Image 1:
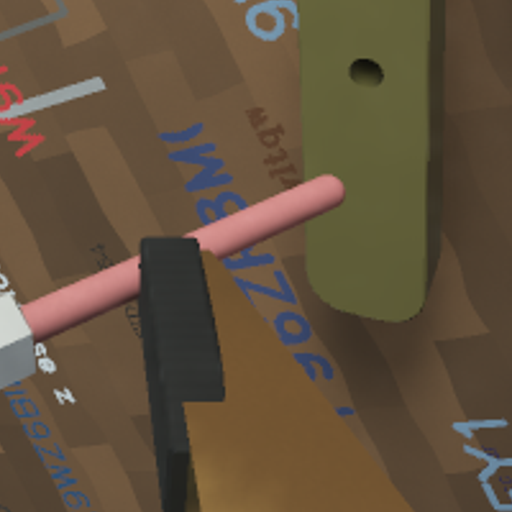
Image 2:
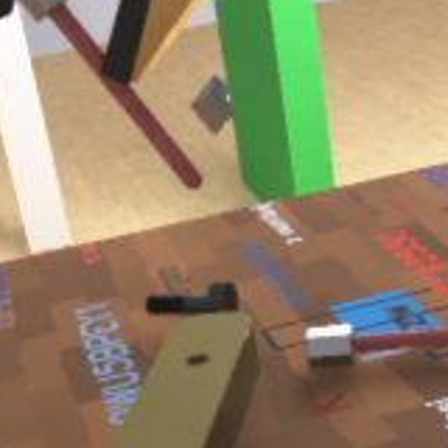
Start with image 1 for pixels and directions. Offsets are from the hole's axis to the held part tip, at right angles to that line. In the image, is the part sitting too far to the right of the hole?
Yes
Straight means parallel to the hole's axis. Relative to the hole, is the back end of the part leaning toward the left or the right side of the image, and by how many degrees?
Toward the left side, 30 degrees
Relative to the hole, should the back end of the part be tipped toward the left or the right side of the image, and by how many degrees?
Toward the right side, 30 degrees
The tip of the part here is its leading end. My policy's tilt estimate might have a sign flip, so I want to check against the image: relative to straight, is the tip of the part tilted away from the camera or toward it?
The tip is tilted toward the camera.
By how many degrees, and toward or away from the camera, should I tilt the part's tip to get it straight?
10 degrees, away from the camera.
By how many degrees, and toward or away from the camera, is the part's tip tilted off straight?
10 degrees, toward the camera.
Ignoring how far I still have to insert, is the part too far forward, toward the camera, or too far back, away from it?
It's too far forward.
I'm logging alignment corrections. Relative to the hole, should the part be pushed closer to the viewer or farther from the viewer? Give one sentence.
It should be pushed farther from the viewer.
